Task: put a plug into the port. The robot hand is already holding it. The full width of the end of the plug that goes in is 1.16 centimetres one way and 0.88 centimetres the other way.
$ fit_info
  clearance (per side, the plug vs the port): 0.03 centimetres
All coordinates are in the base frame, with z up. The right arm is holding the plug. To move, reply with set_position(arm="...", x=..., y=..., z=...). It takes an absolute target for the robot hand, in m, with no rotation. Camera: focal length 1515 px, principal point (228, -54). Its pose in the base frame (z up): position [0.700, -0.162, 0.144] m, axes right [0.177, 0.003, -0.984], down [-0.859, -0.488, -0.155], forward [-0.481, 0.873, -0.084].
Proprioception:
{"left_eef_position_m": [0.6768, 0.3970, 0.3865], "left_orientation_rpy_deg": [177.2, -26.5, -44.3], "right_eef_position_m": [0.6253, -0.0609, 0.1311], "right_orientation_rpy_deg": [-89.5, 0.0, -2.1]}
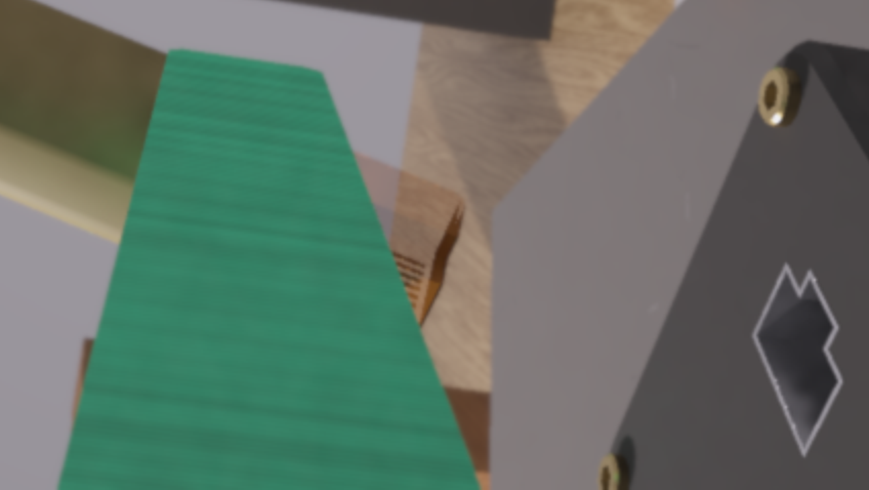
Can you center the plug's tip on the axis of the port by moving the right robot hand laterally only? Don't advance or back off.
set_position(arm="right", x=0.6253, y=-0.0655, z=0.1311)
